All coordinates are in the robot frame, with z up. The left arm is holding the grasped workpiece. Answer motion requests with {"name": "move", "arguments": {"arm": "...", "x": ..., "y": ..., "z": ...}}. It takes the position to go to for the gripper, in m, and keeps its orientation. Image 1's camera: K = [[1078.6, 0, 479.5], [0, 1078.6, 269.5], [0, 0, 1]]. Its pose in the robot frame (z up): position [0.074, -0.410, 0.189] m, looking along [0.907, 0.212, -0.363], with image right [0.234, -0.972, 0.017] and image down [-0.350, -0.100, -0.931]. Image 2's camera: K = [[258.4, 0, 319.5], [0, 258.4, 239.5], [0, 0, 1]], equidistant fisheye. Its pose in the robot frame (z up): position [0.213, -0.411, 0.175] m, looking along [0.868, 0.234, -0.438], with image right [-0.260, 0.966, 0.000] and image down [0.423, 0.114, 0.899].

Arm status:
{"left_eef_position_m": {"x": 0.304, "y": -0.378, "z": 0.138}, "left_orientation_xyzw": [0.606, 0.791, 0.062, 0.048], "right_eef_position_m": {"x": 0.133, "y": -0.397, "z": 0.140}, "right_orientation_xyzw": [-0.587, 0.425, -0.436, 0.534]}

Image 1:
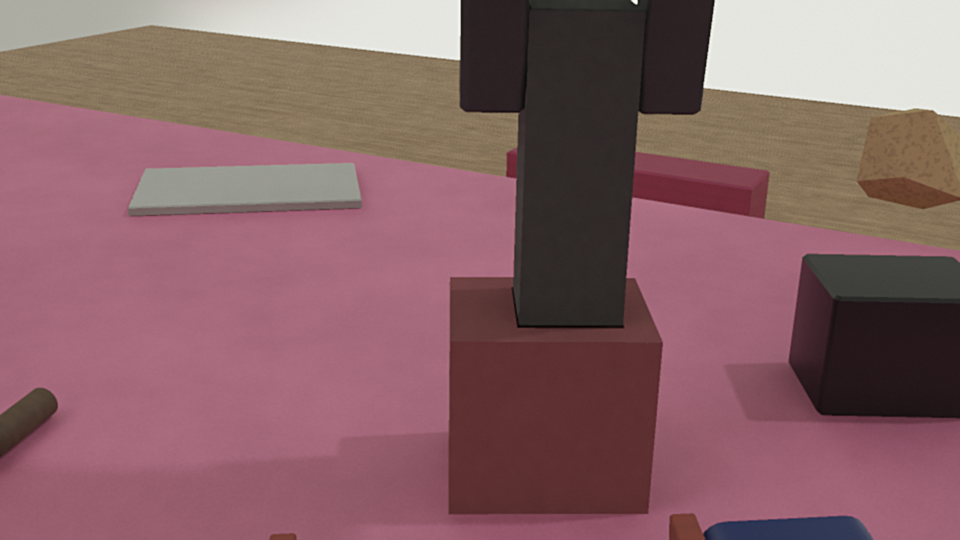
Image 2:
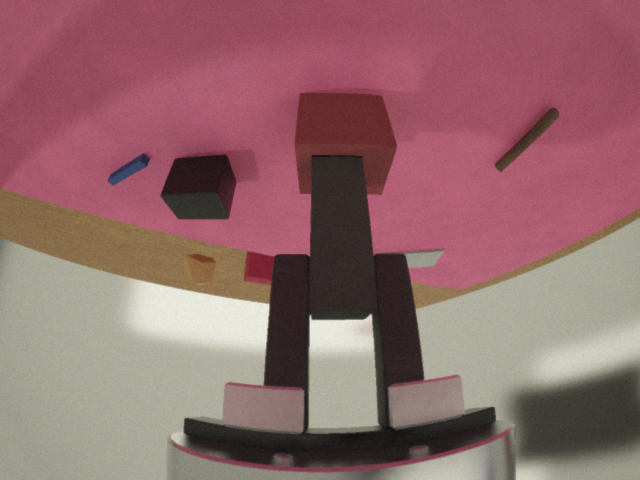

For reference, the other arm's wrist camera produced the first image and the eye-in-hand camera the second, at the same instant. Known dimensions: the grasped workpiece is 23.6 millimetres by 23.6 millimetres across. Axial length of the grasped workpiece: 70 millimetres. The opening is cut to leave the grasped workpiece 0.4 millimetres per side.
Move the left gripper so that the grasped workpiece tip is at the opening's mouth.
{"name": "move", "arguments": {"arm": "left", "x": 0.304, "y": -0.378, "z": 0.138}}

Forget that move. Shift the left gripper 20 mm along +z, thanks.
{"name": "move", "arguments": {"arm": "left", "x": 0.304, "y": -0.378, "z": 0.158}}
